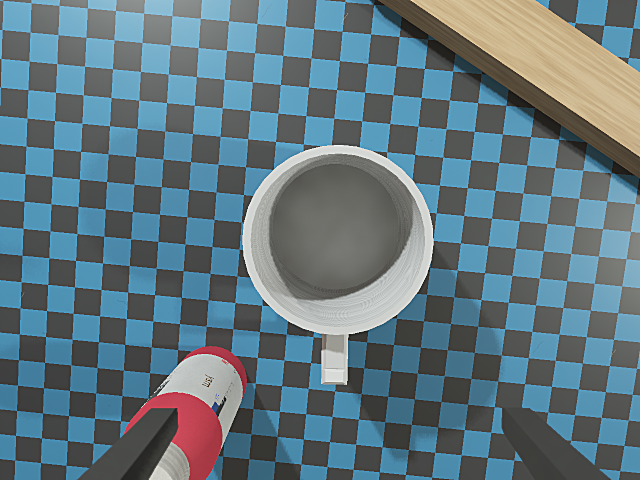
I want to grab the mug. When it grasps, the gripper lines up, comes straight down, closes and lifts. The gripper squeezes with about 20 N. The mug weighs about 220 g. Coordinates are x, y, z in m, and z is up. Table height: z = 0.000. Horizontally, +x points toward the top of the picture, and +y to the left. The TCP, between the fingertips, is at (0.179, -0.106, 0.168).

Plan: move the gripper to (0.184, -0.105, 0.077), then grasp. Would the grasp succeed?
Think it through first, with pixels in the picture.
Open fingertips: (235, 315) and (429, 315)
Their height above the table: 0.077 m
Way in: clear.
The fingers overlap it by 0.009 m from their tips.
They meet a corner or a slope.
That's too steep for friction to hold.
Answer: No
